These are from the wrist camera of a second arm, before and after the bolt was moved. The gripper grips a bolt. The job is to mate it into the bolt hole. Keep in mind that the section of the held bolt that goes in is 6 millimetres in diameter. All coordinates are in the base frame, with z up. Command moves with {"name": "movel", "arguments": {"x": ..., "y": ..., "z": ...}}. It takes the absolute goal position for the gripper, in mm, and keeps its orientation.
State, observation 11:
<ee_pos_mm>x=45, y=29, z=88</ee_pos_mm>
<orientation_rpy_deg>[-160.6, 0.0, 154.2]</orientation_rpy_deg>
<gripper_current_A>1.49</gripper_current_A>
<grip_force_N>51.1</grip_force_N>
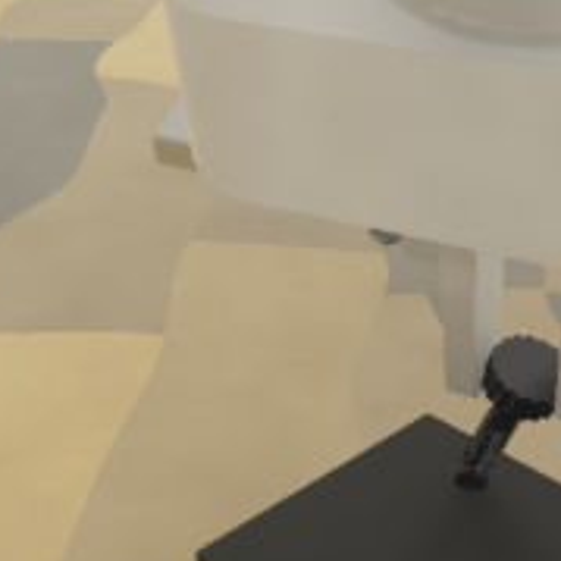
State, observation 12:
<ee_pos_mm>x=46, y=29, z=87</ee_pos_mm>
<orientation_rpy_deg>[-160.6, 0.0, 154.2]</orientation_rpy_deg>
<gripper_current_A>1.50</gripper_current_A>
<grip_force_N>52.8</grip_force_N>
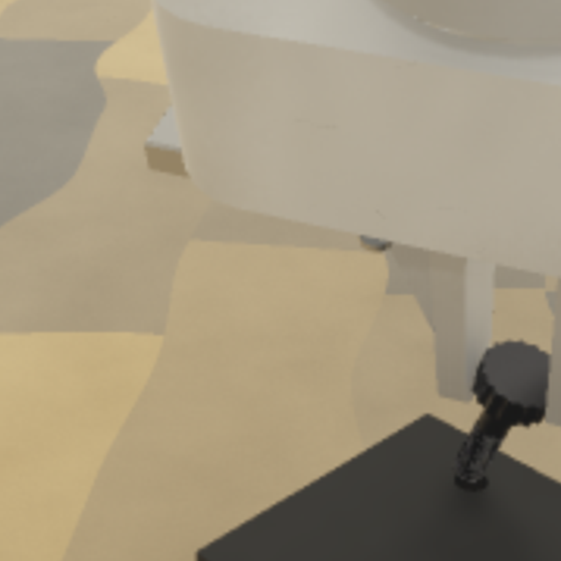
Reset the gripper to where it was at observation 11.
{"name": "movel", "arguments": {"x": 45, "y": 29, "z": 88}}

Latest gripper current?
1.50 A
